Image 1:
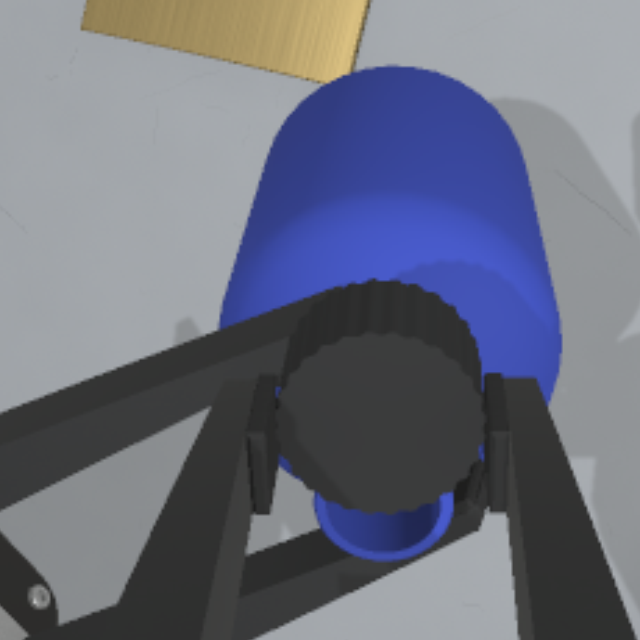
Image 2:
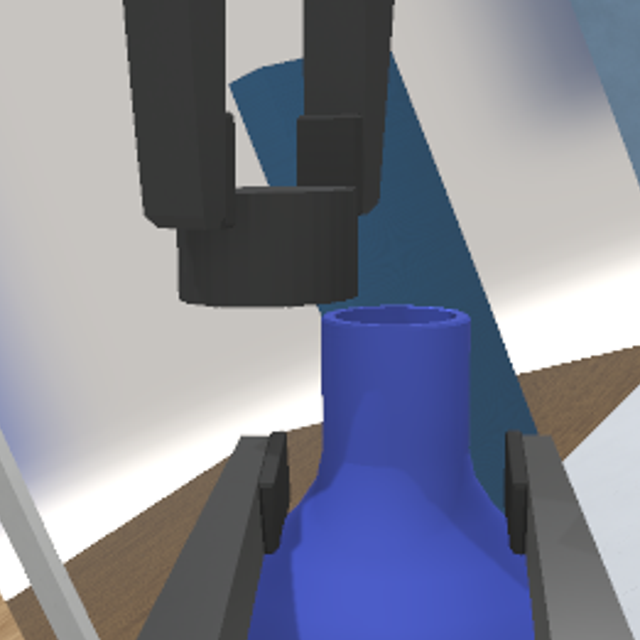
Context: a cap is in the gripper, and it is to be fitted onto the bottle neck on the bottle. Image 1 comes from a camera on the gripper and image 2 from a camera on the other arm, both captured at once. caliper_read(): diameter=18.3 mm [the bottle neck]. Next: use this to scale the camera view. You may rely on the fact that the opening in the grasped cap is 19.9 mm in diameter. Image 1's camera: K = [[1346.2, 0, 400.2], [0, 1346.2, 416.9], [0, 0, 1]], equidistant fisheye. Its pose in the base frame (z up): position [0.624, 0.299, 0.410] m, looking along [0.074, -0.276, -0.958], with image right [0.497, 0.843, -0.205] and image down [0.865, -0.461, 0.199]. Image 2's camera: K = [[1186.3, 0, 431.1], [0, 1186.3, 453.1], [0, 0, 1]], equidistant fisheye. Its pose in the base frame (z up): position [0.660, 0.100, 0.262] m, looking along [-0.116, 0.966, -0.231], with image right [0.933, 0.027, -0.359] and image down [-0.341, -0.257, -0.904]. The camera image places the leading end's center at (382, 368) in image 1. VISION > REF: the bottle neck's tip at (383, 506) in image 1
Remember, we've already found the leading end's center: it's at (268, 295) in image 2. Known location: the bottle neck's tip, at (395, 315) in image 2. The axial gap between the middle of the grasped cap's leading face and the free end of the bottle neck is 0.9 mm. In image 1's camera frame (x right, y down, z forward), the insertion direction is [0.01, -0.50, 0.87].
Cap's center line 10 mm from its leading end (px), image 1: (380, 408)
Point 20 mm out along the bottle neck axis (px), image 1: (379, 600)
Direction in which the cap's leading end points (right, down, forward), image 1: [0.01, -0.50, 0.87]
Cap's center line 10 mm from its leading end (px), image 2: (267, 220)
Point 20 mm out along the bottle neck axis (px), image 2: (395, 151)
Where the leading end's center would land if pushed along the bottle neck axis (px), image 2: (268, 302)
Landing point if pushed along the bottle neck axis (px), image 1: (382, 364)

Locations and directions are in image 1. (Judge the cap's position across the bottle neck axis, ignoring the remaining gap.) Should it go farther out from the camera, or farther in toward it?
Farther out from the camera, 20.8 mm.

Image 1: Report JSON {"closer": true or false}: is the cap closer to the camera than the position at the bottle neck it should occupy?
{"closer": true}

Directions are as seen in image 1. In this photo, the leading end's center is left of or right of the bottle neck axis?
Left

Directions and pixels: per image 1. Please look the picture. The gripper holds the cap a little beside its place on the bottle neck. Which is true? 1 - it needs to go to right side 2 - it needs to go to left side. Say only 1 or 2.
1

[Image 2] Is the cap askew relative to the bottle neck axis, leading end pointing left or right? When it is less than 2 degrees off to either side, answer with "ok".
ok
